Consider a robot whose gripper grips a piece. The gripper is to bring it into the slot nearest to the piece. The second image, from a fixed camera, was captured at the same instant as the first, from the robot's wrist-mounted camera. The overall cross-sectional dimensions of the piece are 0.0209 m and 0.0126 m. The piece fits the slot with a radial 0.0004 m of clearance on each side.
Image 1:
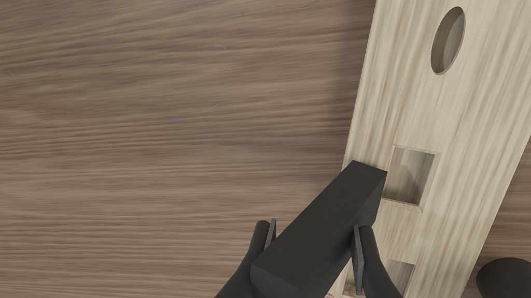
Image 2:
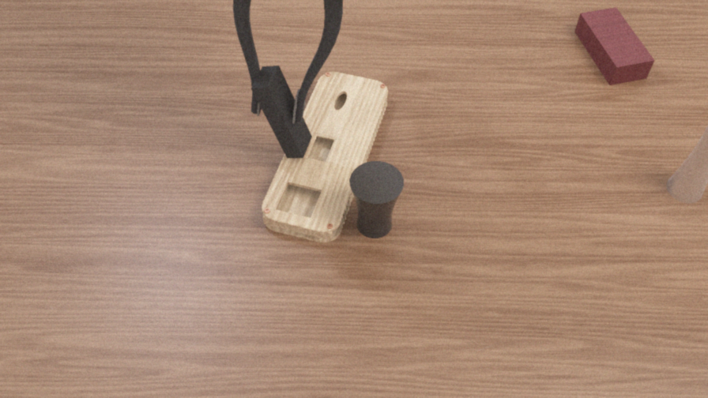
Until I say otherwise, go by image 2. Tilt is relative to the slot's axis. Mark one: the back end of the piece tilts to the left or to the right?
left

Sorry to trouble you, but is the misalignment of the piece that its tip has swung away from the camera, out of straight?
No

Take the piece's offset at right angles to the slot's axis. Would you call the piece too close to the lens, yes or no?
Yes

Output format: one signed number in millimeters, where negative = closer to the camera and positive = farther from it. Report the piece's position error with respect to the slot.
-1.4

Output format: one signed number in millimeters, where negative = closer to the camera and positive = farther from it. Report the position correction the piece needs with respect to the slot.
1.4

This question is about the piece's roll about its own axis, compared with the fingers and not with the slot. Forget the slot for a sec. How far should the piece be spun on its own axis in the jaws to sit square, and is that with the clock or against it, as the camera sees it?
7.2 degrees against the clock

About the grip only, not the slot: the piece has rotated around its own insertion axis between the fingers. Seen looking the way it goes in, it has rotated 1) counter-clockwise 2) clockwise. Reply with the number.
2

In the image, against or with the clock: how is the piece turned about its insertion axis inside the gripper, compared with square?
with the clock

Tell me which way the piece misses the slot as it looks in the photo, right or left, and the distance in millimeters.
Left, 14.7 millimeters

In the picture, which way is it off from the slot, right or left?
left
